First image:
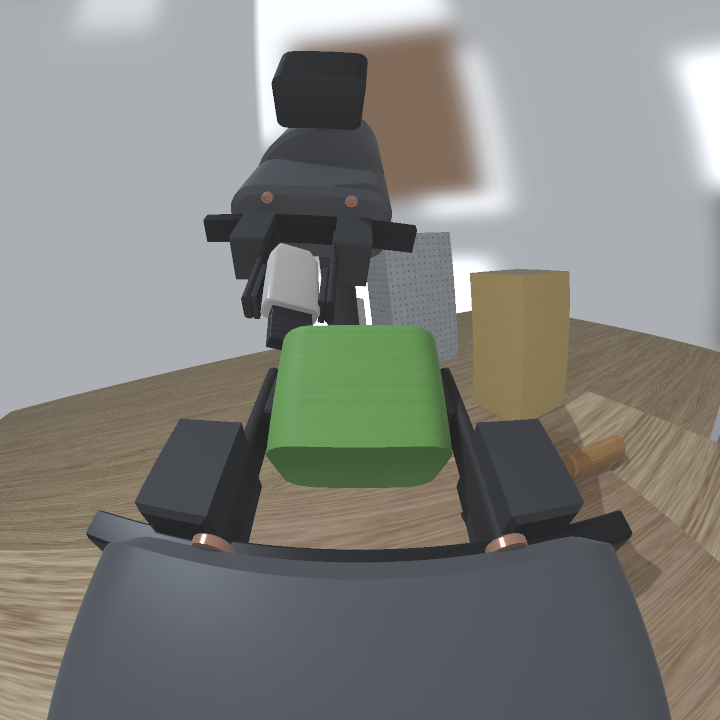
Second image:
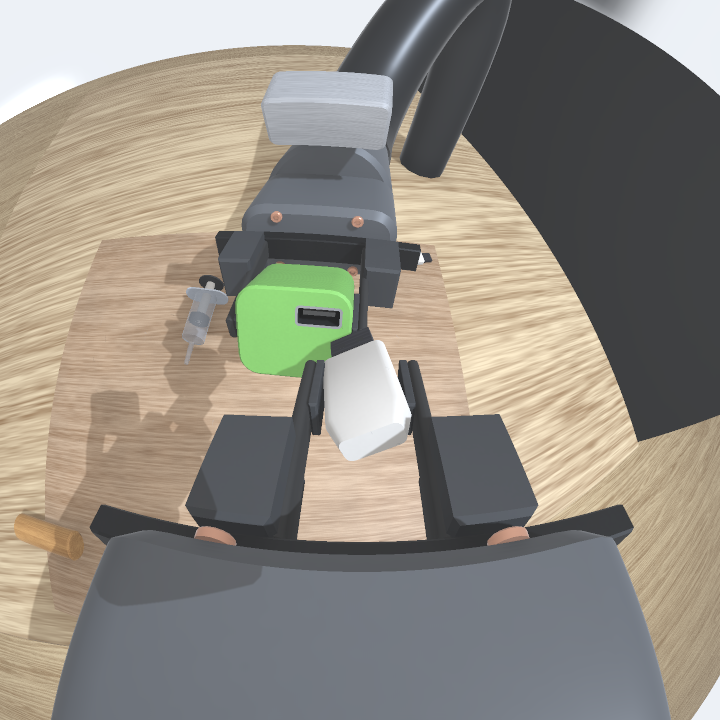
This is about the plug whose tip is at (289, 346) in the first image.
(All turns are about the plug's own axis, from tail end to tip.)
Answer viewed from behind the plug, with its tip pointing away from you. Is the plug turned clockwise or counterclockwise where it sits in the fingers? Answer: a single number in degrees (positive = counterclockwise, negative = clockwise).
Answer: 21.2

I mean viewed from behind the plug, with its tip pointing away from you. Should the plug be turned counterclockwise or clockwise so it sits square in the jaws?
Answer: clockwise

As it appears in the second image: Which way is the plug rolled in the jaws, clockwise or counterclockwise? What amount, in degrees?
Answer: counterclockwise, 21.2 degrees

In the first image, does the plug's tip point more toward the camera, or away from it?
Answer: toward

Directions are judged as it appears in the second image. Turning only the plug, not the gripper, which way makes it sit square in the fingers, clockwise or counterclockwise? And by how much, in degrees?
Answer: clockwise, 21.2 degrees
